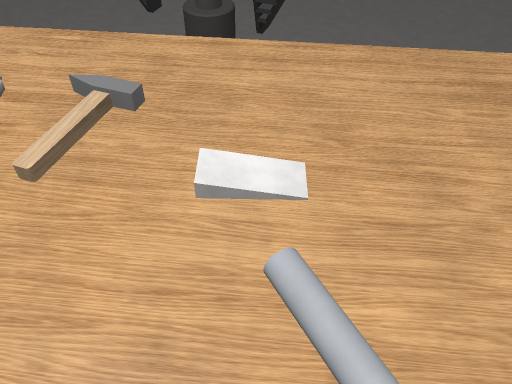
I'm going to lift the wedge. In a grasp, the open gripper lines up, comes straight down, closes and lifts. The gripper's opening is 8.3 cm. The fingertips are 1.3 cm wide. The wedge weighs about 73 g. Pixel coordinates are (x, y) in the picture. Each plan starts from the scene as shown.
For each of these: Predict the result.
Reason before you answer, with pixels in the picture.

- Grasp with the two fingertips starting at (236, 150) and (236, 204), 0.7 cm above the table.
Way in: clear.
The fingers overlap it by 1.0 cm from their tips.
Width at the pads: 5.5 cm
Once gripped, the pads press on it head-on.
Weight: about 73 g
Center of mass: (238, 175), 0.3 cm horizontally from the middle of where it's gripped
The pads can hold that.
Answer: It's held firmly, and lifts cleanly.

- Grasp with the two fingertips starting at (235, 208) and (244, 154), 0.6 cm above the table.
Way in: clear.
The fingers overlap it by 1.0 cm from their tips.
Width at the pads: 5.5 cm
Once gripped, the pads press on it head-on.
Weight: about 73 g
Center of mass: (238, 175), 0.2 cm horizontally from the middle of where it's gripped
The pads can hold that.
Answer: It's held firmly, and lifts cleanly.
